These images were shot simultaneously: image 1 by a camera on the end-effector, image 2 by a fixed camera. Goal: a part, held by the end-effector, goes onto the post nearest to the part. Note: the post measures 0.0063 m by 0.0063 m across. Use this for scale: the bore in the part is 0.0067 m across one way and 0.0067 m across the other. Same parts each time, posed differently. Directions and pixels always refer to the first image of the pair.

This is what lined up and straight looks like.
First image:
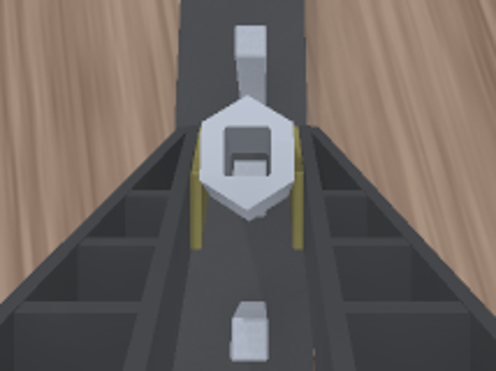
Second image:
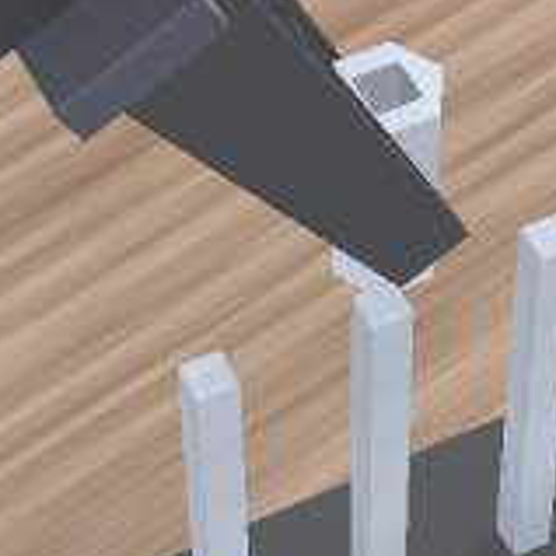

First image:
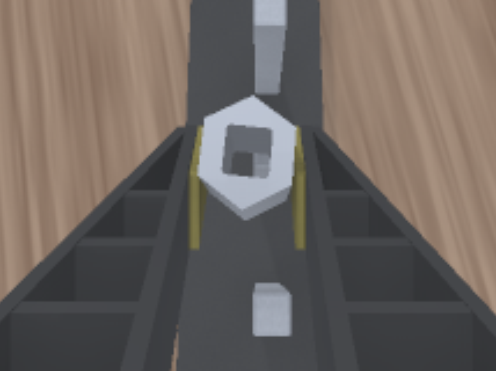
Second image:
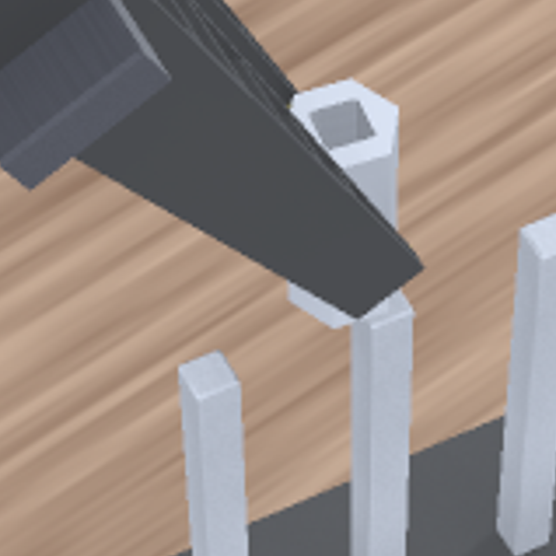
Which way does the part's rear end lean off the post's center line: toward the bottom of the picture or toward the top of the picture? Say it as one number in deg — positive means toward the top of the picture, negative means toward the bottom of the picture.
0
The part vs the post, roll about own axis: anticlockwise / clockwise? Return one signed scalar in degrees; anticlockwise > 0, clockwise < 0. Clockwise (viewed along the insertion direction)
-6
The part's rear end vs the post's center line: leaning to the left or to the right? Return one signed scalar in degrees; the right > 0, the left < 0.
0
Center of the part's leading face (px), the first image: (249, 173)
